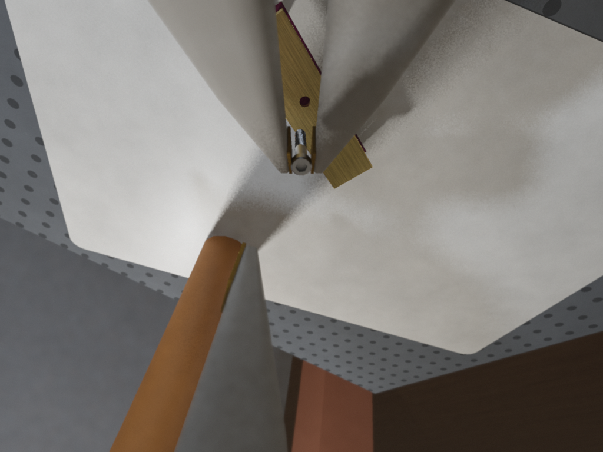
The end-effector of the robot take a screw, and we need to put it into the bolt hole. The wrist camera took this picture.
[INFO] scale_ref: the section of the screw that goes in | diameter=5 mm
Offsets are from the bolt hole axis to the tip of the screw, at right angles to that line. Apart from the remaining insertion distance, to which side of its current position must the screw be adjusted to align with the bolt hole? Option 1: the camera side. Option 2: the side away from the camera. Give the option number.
1
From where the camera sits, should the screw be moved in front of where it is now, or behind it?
in front
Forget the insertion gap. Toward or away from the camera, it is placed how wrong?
Too far away from the camera
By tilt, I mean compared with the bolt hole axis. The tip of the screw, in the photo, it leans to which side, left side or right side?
right
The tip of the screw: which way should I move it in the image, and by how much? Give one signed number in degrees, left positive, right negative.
3.2°
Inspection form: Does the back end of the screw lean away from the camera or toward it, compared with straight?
The back end leans 3.1° toward the camera.
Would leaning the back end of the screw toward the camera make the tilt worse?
Yes
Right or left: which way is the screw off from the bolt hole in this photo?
It's off to the left.
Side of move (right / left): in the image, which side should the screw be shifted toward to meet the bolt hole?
Right
